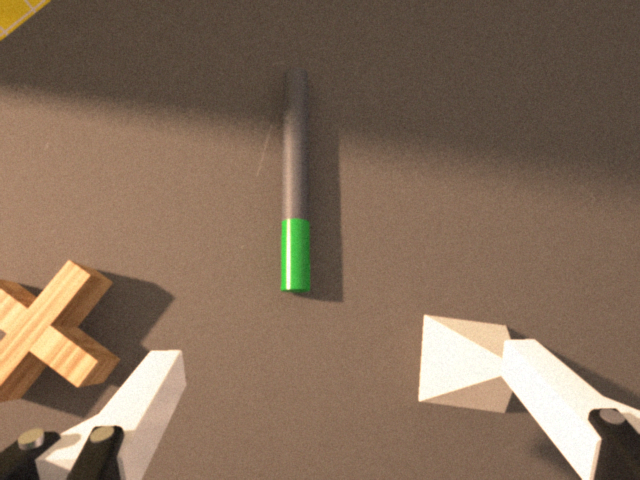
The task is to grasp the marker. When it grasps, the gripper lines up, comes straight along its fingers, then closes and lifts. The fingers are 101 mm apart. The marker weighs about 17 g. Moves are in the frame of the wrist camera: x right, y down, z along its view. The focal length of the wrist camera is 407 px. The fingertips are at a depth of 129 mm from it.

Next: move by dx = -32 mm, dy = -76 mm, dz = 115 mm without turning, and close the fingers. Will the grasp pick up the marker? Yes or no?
Yes

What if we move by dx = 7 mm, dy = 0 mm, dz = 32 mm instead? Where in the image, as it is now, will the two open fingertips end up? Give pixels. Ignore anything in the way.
[229, 343] and [484, 335]

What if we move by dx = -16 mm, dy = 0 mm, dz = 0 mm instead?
[132, 368] and [451, 358]

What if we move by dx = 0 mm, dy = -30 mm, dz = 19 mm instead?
[201, 269] and [479, 262]

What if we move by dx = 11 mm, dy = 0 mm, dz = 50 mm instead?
[247, 332] and [476, 325]

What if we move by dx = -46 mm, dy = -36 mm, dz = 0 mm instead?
[36, 255] and [358, 247]
